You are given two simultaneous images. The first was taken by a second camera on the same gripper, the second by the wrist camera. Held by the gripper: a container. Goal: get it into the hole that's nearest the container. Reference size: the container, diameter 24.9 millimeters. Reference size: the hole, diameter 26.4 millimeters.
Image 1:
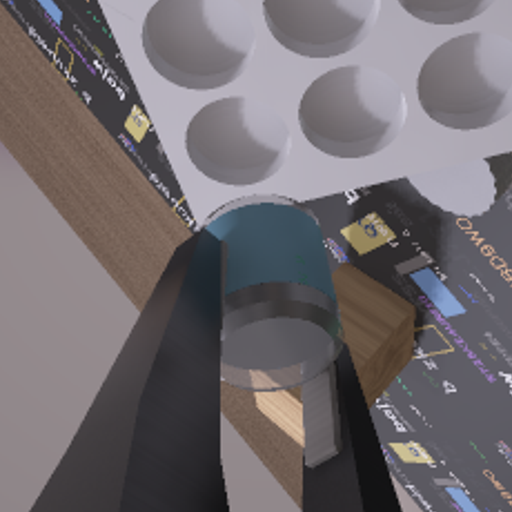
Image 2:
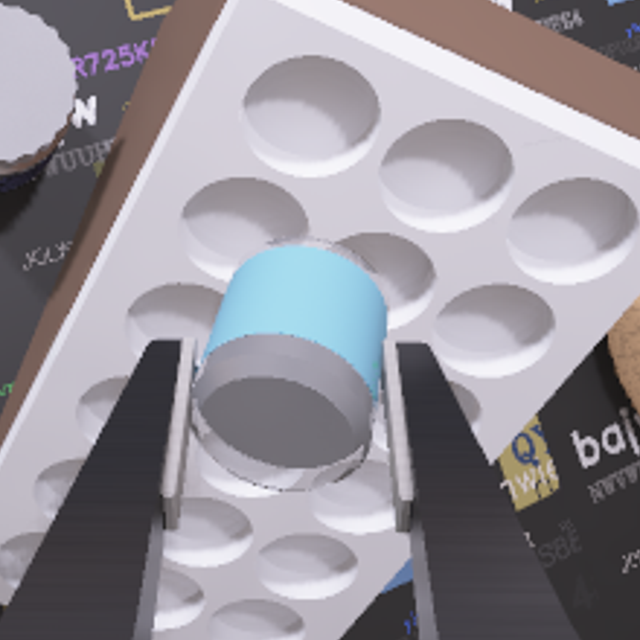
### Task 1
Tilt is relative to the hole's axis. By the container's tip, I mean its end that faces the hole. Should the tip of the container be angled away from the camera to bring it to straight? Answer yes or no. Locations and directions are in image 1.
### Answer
yes
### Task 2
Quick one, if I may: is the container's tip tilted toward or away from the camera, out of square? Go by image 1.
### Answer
Toward
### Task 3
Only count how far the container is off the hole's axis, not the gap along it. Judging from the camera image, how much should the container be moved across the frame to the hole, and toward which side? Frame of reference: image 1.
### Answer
6 mm toward the left
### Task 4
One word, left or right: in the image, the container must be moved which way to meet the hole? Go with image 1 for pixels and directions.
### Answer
left
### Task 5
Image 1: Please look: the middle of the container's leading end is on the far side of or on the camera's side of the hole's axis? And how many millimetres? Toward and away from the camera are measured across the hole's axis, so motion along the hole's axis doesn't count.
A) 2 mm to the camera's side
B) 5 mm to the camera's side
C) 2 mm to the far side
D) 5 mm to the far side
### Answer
B
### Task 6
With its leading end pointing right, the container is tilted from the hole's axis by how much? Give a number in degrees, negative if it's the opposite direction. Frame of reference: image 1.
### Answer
-7
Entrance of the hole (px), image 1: (237, 142)
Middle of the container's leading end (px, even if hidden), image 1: (258, 232)
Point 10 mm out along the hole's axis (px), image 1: (236, 165)
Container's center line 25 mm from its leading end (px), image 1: (271, 337)
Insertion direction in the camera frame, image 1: [0.01, -0.50, 0.87]
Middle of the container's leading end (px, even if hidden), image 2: (310, 294)
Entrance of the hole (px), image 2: (310, 118)
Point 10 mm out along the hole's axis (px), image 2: (311, 146)
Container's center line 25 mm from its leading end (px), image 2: (280, 413)
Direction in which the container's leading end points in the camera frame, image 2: [0.17, -0.49, 0.85]
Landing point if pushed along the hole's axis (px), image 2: (308, 152)
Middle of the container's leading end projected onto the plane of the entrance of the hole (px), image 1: (260, 126)
